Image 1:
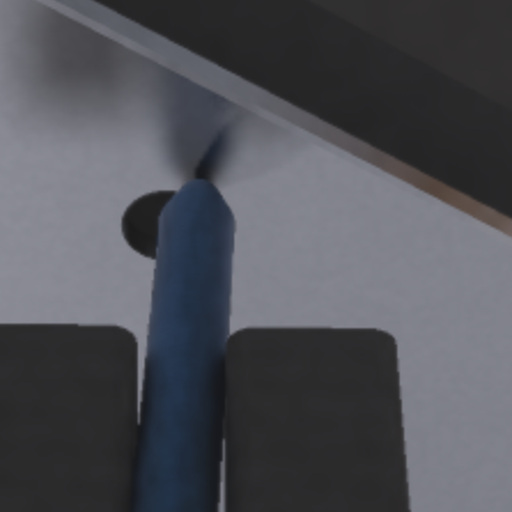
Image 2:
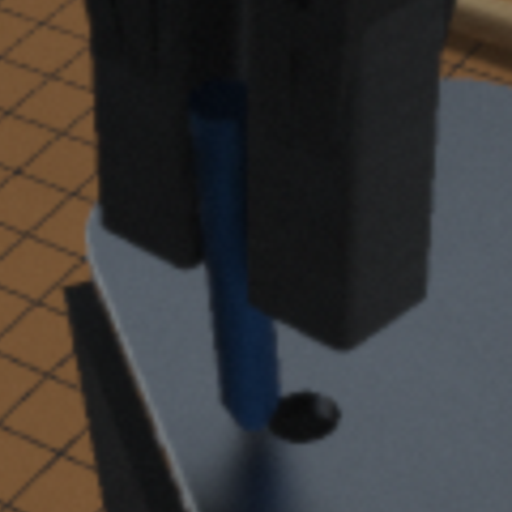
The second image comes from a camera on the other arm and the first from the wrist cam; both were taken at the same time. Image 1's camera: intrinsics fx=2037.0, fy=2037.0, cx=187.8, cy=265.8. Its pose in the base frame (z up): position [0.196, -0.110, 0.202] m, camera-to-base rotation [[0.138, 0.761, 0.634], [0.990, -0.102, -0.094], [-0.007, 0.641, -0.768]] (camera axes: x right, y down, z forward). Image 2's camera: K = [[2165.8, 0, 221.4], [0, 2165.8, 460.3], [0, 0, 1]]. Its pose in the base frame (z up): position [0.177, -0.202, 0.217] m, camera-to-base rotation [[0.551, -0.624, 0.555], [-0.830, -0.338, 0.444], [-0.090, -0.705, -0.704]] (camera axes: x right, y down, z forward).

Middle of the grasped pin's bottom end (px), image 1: (199, 195)
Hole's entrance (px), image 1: (166, 226)
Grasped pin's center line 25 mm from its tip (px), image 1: (179, 447)
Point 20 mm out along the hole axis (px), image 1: (161, 426)
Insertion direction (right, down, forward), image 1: [0.01, -0.64, 0.77]
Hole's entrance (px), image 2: (303, 417)
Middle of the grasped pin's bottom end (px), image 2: (252, 419)
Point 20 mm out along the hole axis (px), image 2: (286, 232)
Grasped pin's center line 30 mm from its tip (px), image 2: (226, 140)
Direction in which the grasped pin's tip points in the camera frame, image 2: [0.07, 0.67, 0.74]
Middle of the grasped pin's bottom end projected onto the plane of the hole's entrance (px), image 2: (253, 430)
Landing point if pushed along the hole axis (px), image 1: (199, 184)
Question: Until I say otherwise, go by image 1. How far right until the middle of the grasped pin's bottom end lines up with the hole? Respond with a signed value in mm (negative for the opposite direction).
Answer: -2.3
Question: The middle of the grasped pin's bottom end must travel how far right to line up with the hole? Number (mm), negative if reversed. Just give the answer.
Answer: -2.3
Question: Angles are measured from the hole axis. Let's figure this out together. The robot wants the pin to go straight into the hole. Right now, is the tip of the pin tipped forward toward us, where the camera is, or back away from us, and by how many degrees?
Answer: Back away from us, 2 degrees.
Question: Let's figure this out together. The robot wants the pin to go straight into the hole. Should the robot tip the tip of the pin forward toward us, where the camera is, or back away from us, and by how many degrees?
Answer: Forward toward us, 2 degrees.
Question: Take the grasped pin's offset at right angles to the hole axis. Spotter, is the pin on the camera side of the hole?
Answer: Yes
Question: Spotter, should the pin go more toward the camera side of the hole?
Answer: No
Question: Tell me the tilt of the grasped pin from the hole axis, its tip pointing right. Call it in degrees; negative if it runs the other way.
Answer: 3
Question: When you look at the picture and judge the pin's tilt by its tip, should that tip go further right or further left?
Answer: The tip should go further left.
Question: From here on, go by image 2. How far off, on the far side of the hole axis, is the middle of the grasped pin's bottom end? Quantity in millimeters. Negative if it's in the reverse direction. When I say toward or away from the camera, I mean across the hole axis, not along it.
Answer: -1.0
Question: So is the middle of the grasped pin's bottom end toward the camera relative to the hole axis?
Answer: Yes
